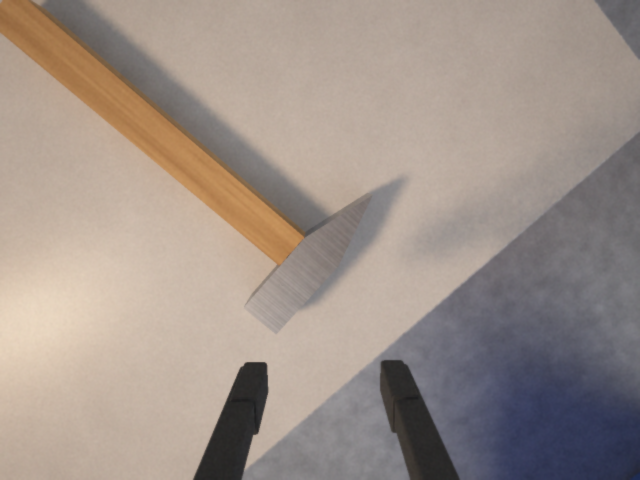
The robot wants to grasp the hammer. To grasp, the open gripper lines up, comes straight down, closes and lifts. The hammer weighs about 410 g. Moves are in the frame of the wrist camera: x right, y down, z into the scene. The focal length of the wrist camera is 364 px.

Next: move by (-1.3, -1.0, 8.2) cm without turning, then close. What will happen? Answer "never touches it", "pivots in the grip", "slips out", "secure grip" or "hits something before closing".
hits something before closing

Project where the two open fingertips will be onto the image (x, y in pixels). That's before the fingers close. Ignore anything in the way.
(265, 313) and (337, 312)

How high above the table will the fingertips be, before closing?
0.4 cm

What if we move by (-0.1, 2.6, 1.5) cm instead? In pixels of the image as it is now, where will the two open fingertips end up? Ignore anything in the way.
(271, 421) and (372, 420)

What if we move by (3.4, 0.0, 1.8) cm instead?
(347, 363) and (447, 361)

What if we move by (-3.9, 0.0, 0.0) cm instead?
(172, 377) and (284, 376)

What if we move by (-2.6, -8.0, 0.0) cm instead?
(204, 184) and (316, 182)

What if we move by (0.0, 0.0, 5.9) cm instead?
(282, 338) and (362, 337)

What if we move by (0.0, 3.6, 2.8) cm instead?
(276, 429) and (370, 428)

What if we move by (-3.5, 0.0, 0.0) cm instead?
(181, 377) and (293, 376)
